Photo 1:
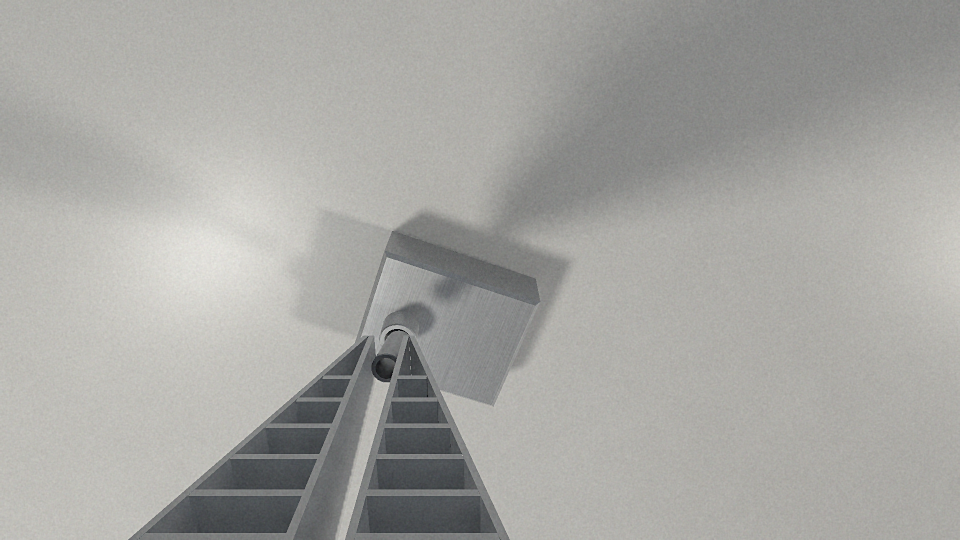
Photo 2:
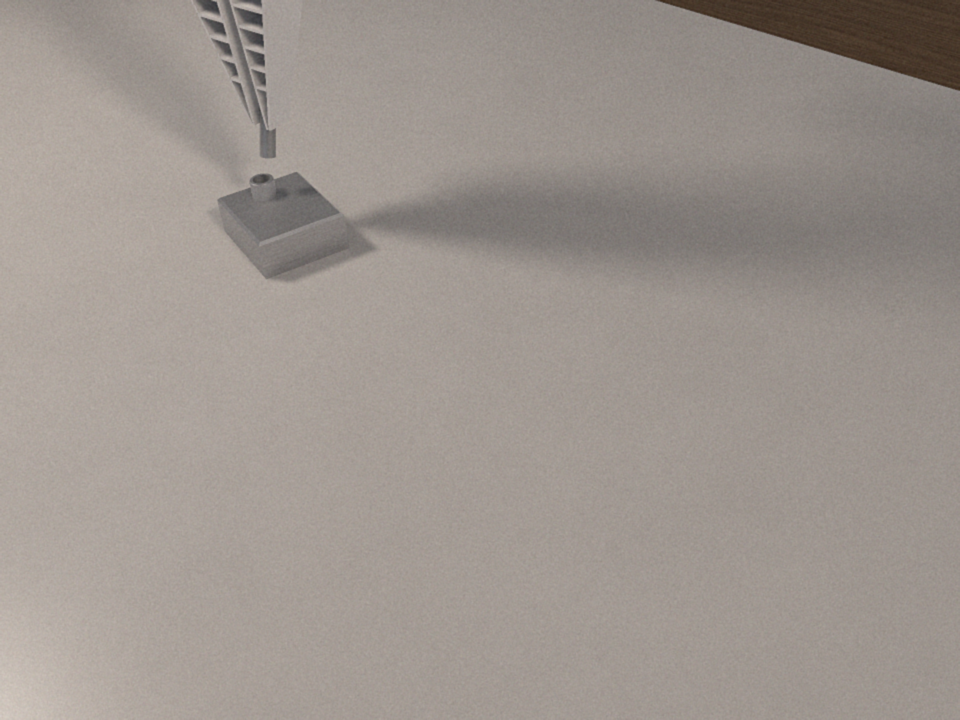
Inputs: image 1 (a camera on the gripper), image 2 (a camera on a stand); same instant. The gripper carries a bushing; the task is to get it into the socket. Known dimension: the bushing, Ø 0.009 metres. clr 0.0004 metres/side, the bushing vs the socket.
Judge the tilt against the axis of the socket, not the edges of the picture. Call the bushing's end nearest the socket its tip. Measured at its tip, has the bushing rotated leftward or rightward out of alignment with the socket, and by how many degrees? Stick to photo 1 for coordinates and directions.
Rightward, 4°
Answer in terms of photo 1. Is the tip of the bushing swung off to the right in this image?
Yes.
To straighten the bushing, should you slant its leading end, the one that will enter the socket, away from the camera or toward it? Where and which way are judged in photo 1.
toward
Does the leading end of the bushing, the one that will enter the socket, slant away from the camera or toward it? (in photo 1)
away
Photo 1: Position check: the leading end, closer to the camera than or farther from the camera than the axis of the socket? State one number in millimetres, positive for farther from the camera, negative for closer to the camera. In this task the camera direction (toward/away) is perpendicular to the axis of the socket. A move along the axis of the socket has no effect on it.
-6.4
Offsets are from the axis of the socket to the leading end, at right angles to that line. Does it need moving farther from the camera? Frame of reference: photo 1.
Yes.
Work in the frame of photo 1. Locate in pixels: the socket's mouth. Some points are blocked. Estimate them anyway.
(397, 340)
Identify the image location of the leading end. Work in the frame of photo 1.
(399, 343)
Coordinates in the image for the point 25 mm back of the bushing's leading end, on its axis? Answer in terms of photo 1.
(387, 366)
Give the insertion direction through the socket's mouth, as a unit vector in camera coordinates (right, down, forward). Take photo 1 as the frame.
[0.00, -0.40, 0.92]
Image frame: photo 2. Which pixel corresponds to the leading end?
(267, 156)
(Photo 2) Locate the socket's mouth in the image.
(261, 179)
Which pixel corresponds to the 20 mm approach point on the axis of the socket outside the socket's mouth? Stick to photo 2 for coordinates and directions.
(254, 146)
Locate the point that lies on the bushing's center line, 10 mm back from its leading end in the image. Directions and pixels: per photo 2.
(267, 138)
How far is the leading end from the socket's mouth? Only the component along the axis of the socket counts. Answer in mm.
12.3 mm
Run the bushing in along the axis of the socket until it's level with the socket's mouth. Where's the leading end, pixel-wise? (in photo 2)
(271, 175)
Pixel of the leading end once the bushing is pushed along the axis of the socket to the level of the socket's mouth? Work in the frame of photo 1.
(403, 326)
